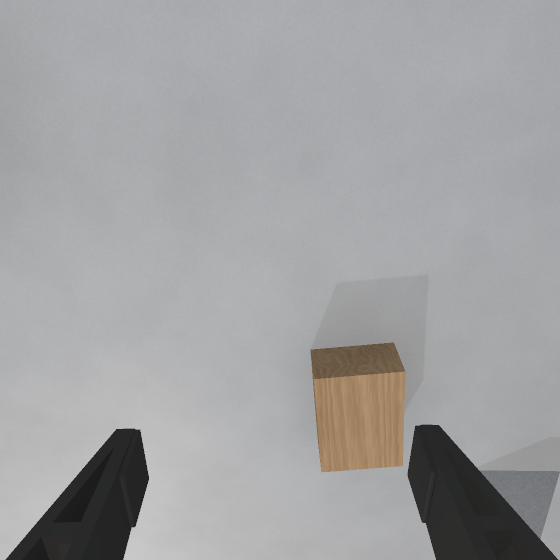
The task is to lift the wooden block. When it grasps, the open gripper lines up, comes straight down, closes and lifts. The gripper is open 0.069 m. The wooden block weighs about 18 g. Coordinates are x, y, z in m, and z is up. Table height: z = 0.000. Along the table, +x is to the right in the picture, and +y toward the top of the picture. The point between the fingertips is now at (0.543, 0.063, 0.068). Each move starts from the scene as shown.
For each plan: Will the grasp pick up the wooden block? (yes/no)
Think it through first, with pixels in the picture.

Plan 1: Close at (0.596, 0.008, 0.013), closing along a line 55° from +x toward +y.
Open fingertips: (352, 494) and (463, 393)
Their height above the table: 0.013 m
Way in: clear.
The fingers overlap it by 0.006 m from their tips.
They only catch its edge, so the first finger pushes it aside.
Answer: no

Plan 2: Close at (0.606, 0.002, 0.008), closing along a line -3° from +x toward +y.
Open fingertips: (342, 444) and (500, 447)
Their height above the table: 0.008 m
Way in: a finger hits the wooden block at (344, 469).
Answer: no

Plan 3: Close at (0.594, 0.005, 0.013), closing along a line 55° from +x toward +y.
Open fingertips: (346, 497) and (455, 397)
Their height above the table: 0.013 m
Way in: clear.
The fingers overlap it by 0.006 m from their tips.
They meet a corner or a slope.
That's too steep for friction to hold.
Answer: no

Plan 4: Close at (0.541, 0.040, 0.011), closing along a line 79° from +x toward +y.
Open fingertips: (255, 448) and (287, 308)
Their height above the table: 0.011 m
Way in: clear.
Between the pads: nothing. They close 0.006 m to the side of it.
Answer: no
